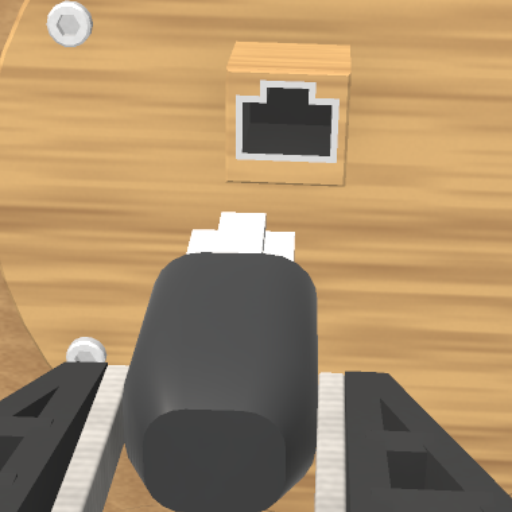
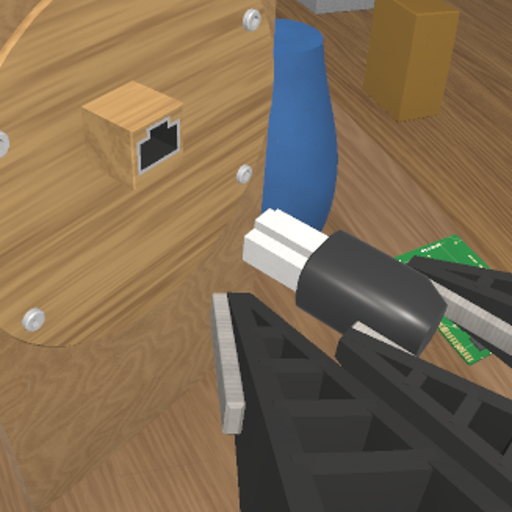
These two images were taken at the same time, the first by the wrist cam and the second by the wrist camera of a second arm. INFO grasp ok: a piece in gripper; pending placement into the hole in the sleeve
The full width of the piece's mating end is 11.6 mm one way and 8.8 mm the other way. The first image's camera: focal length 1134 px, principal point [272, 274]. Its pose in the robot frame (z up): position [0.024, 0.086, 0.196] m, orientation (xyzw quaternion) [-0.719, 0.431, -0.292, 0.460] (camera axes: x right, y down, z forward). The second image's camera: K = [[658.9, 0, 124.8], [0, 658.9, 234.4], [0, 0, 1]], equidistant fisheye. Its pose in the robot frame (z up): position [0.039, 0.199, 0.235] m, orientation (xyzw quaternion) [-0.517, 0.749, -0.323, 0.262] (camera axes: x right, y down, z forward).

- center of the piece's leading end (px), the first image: [243, 256]
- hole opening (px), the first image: [286, 129]
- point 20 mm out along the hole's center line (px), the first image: [280, 176]
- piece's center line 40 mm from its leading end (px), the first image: [215, 452]
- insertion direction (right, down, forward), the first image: [0.05, -0.40, 0.91]
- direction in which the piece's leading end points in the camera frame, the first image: [0.04, -0.42, 0.91]
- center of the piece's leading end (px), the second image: [259, 233]
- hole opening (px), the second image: [159, 146]
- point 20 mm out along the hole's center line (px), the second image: [225, 180]
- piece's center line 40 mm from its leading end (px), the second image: [424, 329]
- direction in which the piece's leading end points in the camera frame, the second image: [-0.70, -0.45, 0.55]
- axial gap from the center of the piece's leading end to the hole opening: 32.6 mm
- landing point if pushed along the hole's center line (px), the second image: [149, 172]
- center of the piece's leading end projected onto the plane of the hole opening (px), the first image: [261, 166]
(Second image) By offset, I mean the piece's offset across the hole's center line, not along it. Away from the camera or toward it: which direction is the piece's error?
Away from the camera.
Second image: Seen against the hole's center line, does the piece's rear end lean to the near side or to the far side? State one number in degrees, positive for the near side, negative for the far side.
-1
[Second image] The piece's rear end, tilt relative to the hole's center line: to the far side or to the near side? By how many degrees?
far side, 1 degree
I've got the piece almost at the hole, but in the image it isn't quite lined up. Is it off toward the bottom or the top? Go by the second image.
bottom
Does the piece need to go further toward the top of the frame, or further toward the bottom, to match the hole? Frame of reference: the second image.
Further toward the top
